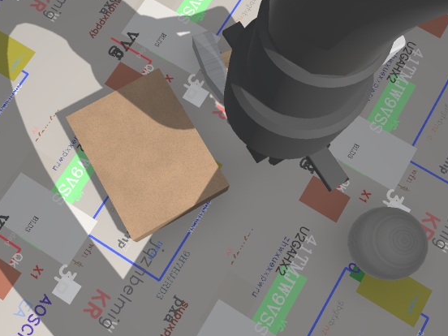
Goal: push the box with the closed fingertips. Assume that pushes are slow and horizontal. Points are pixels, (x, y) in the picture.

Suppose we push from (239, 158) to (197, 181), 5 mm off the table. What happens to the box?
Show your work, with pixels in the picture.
In the picture, it goes mostly left.
The center of mass is at (147, 154).
The push's line passes below the center of mass.
Pushing left, below the center of mass, turns it clockwise.
Answer: It slides, and turns clockwise by about 15° (seen from above).
